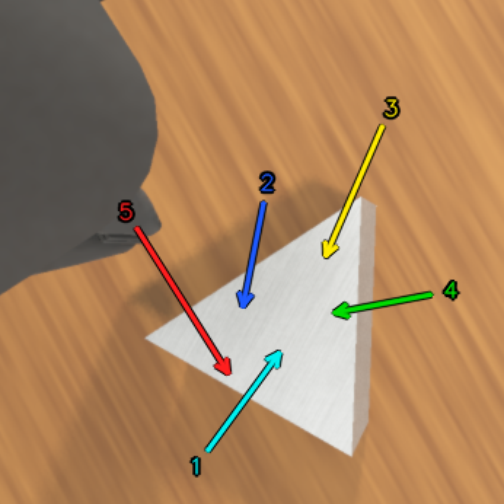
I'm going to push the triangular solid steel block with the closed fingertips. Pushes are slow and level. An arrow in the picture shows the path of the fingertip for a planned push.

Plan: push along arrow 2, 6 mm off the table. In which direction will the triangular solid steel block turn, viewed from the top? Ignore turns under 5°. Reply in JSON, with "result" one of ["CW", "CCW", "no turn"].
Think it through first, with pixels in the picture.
The push goes from (263, 203) to (243, 305).
In the picture, it goes mostly down.
The center of mass is at (301, 322). Projected to the push's height, it's at (309, 318).
The push's line passes left of the center of mass.
Pushing down, left of the center of mass, turns it counterclockwise.
Answer: {"result": "CCW"}
